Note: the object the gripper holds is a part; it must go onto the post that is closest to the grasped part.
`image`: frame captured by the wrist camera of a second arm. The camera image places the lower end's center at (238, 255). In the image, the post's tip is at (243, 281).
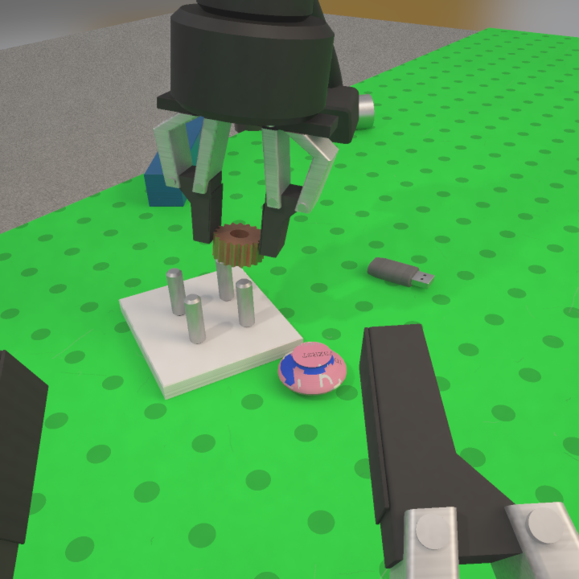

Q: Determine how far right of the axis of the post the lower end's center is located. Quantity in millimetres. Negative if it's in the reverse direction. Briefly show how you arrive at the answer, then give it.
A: Lower end at (238, 255), post at (243, 281)
Gap along the axis ≈ 17.9 mm
Pushed straight on, it lands at (240, 282)
Its miss has a component of 3.0 px left
Scale that way ≈ 1.77 px/mm
Offset = 3.0 / 1.77 = 1.7 mm
Answer: -1.7

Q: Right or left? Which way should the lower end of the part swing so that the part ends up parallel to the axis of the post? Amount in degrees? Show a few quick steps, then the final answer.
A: Lower end at (238, 255)
10 mm back along its center line: (239, 239)
If it were straight, that would be at (236, 239)
The difference has a component of 2.5 px right
At about 1.85 px/mm, that's 2.5 / 1.85 = 1.4 mm
Its tail end leans asin(1.4 / 10) = 8° that way, so its lower end points left
Answer: 8° right
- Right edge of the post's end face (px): (249, 281)
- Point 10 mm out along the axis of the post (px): (242, 266)
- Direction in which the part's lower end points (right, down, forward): [-0.10, 0.86, 0.51]
